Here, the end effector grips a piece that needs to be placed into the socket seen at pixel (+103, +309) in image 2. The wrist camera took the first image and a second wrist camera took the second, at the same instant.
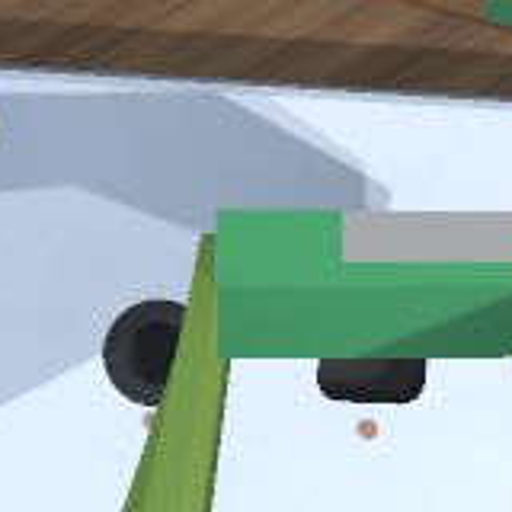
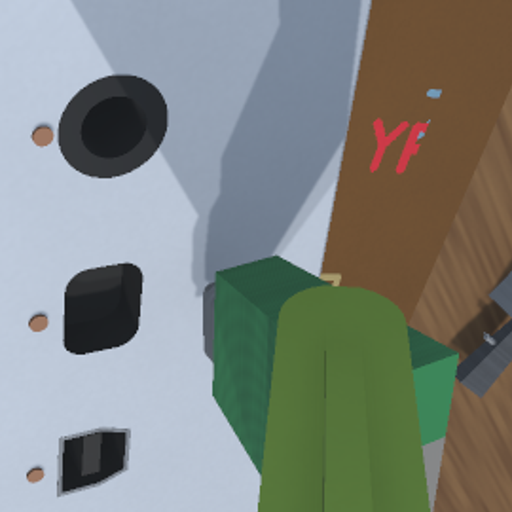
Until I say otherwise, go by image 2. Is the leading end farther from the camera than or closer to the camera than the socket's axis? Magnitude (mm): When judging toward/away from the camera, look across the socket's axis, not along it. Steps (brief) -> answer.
Image 2: leading end at (219, 301), socket at (103, 309)
Image 1: leading end at (378, 249), socket at (372, 362)
Let g be the gap along the axis, d the offset away from image 2's camera, and s the offset to the right in image 2
s ≈ 10.8 mm
In image 2 it looks 6.0 mm out along the axis: 0.68 g + 0.73 d - 0.04 s = 6.0
In image 1 it looks 3.7 mm across the axis (right is positive): 0.98 d - 0.21 s = 3.7
Solving: g = 2.9 mm, d = 6.1 mm
Final answer: farther, 6.1 mm

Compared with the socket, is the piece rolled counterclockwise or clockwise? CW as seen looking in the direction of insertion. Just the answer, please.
counterclockwise

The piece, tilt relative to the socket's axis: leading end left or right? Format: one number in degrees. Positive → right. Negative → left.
-5

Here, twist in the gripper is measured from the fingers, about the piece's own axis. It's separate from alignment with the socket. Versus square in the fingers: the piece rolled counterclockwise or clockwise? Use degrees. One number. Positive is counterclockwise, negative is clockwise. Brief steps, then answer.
Across its leading end, its midline runs from (202, 306) to (235, 296)
Square in the fingers, that would run from (202, 306) to (235, 296)
So it's rolled about 0°
Final answer: 0
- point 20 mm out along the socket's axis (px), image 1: (386, 410)
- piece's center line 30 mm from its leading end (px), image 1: (377, 279)
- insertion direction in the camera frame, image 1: [-0.11, -0.06, 0.99]
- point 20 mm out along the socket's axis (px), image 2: (179, 426)
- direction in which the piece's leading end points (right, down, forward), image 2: [-0.58, -0.50, 0.65]
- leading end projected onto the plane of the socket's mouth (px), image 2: (207, 286)
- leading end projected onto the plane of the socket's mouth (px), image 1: (376, 245)

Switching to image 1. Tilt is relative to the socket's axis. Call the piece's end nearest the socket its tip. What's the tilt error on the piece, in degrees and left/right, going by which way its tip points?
4° right
